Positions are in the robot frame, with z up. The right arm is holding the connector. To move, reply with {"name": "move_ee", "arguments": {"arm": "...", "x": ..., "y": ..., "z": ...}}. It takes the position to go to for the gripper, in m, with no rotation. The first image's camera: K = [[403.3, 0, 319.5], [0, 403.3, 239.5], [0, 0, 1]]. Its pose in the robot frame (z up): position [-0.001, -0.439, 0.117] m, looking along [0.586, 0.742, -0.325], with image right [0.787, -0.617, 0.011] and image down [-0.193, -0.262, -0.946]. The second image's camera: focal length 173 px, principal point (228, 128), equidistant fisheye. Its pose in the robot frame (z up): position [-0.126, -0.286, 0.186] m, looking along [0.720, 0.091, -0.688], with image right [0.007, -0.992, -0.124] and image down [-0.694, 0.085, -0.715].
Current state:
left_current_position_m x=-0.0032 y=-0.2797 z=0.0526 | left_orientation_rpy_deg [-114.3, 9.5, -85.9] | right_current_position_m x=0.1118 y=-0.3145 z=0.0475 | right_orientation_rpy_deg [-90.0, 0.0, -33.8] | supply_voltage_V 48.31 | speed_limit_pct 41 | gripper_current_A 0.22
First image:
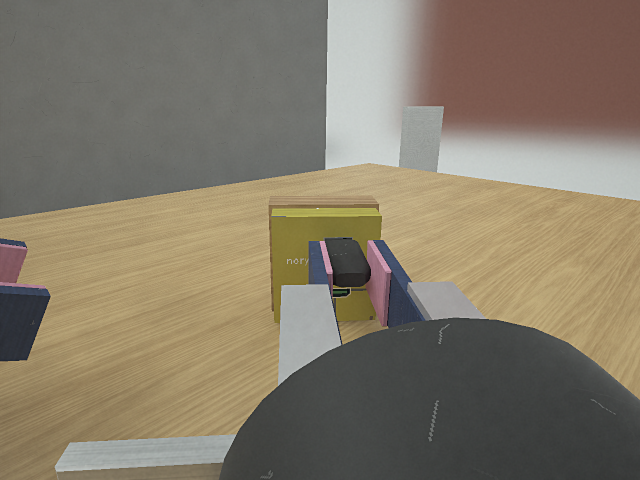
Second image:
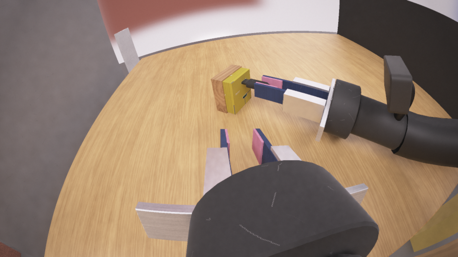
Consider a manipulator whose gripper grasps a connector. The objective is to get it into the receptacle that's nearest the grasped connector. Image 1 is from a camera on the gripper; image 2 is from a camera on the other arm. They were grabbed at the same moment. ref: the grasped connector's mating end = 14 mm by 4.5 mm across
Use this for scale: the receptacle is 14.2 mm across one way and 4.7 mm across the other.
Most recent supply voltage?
48.31 V
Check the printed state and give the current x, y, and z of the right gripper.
x=0.1118 y=-0.3145 z=0.0475
